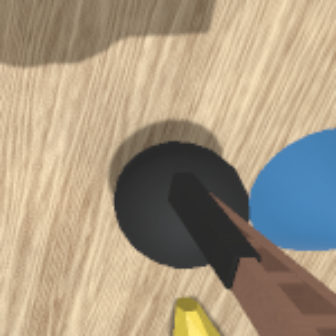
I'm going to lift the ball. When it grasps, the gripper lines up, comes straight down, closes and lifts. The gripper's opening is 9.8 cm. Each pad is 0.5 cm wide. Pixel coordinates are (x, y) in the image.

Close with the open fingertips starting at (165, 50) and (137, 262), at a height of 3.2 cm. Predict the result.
A finger catches its edge, and pushes it aside.
